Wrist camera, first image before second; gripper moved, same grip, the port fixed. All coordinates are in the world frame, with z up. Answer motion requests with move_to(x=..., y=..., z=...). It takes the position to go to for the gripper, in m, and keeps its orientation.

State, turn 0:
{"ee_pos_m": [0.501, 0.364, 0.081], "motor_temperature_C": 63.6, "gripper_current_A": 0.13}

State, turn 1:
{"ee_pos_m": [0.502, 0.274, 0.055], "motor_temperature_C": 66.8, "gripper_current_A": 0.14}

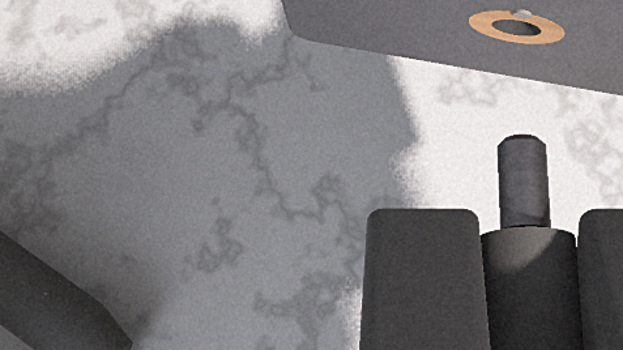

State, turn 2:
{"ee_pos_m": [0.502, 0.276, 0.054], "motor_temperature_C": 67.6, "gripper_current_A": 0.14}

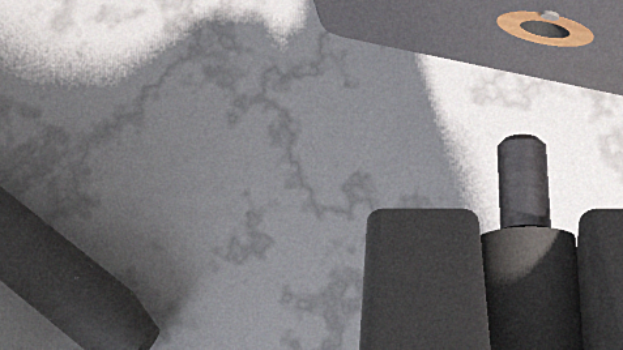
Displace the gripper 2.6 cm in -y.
move_to(x=0.502, y=0.250, z=0.054)

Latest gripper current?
0.14 A
